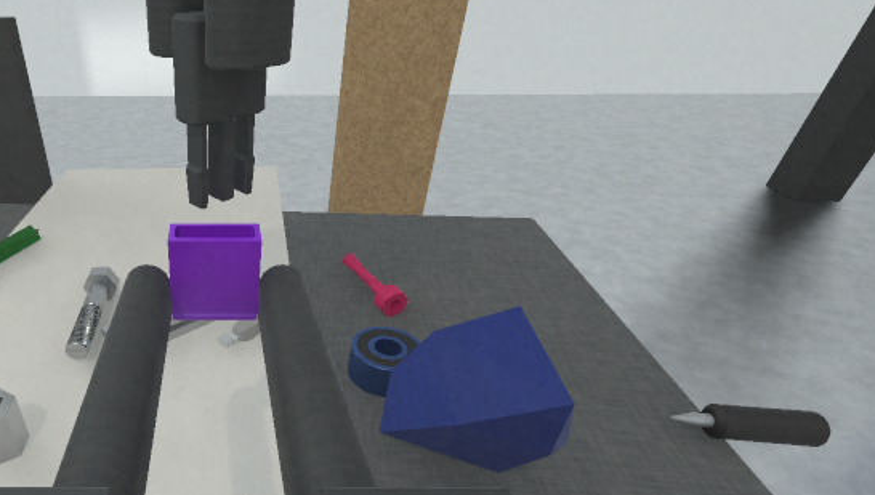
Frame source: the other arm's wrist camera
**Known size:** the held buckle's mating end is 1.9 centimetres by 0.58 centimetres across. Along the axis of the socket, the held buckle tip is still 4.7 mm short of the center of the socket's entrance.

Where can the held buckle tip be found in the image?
(220, 197)
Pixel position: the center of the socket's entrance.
(214, 231)
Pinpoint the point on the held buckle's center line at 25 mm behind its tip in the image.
(221, 97)
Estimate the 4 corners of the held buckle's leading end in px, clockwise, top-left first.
(188, 202), (237, 186), (252, 193), (202, 209)
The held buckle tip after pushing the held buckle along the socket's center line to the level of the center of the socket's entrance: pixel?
(220, 214)
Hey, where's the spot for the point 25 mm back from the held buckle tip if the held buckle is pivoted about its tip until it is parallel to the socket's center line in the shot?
(221, 97)
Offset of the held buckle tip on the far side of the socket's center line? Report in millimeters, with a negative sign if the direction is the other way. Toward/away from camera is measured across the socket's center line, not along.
10.6
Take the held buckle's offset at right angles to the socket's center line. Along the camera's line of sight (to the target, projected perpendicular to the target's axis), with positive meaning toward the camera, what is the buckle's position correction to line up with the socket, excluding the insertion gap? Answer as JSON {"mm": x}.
{"mm": 10.6}
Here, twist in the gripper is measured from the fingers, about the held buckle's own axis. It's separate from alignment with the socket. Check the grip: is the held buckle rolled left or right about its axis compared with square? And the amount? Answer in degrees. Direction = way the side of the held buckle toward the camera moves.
0°
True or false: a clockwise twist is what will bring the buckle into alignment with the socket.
True
